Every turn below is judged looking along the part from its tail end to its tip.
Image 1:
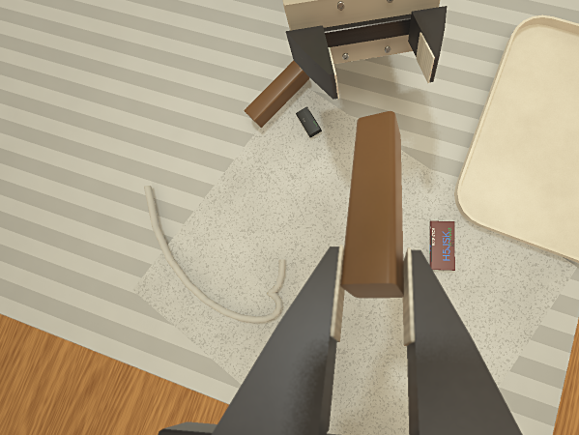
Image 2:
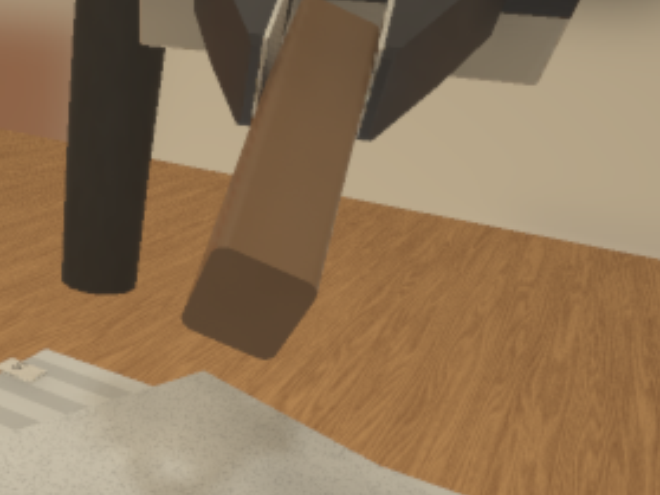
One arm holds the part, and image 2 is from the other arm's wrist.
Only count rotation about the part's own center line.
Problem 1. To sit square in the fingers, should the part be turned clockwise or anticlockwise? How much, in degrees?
Clockwise, 16 deg
